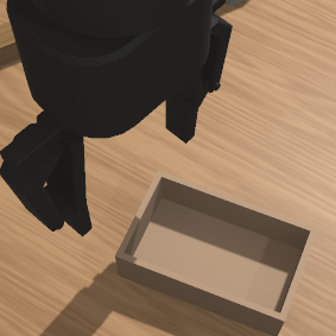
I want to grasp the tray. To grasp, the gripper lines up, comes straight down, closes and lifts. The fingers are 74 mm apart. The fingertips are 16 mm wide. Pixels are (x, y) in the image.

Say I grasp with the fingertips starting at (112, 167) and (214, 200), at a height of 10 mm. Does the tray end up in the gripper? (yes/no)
no
